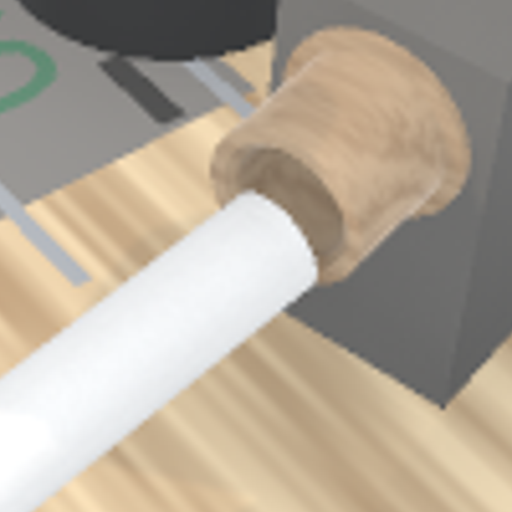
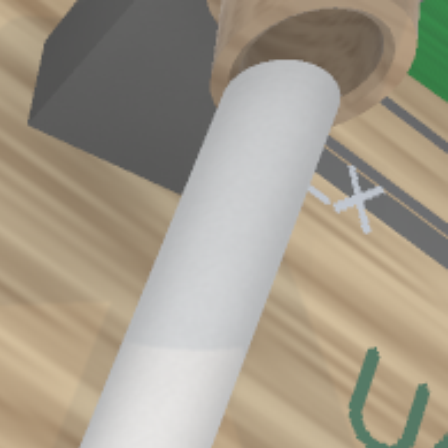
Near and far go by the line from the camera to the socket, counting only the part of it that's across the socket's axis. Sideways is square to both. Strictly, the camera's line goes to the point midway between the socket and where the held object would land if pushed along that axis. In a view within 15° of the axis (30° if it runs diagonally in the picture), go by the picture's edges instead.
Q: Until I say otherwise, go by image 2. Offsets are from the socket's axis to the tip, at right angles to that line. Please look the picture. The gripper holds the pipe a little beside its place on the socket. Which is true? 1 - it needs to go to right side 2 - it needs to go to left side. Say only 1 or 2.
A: 1
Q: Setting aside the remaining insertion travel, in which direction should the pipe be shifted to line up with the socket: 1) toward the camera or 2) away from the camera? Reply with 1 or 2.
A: 1
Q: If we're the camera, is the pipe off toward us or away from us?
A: away from us
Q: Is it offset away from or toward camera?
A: Away
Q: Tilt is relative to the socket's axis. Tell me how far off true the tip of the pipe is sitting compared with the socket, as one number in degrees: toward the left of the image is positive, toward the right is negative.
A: -10.8°
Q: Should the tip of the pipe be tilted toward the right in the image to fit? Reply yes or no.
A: no
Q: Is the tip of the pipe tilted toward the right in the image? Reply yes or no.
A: yes
